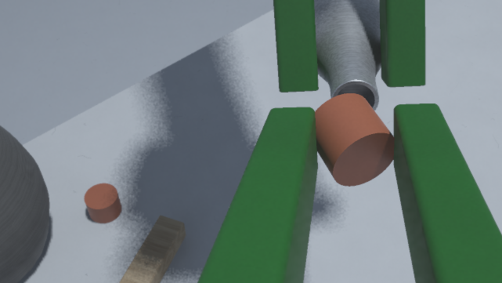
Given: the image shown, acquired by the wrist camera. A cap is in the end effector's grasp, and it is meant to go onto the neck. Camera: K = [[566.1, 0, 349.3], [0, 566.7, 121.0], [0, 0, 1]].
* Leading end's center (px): (338, 119)
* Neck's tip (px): (355, 101)
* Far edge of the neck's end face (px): (357, 121)
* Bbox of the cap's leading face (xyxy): [306, 92, 368, 145]
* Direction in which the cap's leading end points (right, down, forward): [-0.45, -0.64, 0.62]
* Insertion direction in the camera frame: [-0.07, -0.55, 0.83]
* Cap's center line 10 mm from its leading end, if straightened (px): (340, 139)
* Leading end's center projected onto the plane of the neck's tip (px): (336, 99)

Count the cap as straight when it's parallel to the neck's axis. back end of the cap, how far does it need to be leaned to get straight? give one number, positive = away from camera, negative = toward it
-15°

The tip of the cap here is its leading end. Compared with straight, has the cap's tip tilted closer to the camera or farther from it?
Closer to the camera.

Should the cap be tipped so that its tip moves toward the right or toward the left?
Its tip should move toward the right.

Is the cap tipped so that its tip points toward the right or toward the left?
Its tip points toward the left.

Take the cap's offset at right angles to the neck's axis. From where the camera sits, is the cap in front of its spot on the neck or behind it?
in front

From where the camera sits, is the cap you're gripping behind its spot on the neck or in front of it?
In front
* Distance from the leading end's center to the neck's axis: 6.1 mm
